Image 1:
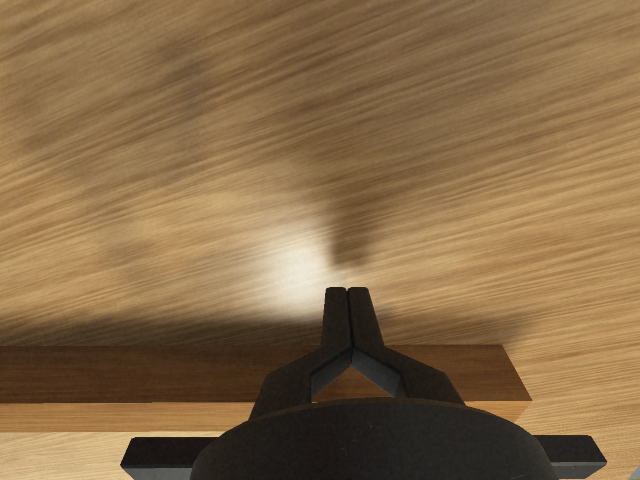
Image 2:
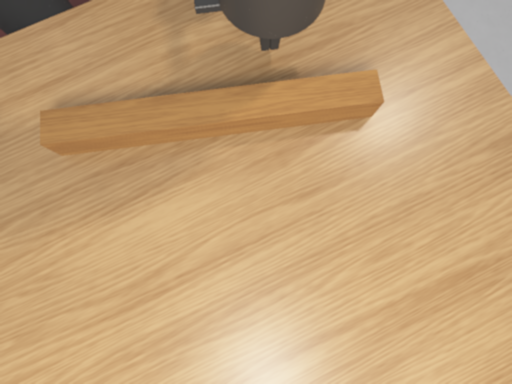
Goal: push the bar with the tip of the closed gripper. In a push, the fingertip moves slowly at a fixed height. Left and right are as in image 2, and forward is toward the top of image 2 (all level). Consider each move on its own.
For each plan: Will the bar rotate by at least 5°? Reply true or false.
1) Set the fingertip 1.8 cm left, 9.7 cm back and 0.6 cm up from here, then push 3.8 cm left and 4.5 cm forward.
false
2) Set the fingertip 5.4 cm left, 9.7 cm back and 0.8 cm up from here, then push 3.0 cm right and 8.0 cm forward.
false
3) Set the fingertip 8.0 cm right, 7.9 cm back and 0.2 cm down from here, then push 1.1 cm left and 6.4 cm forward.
true
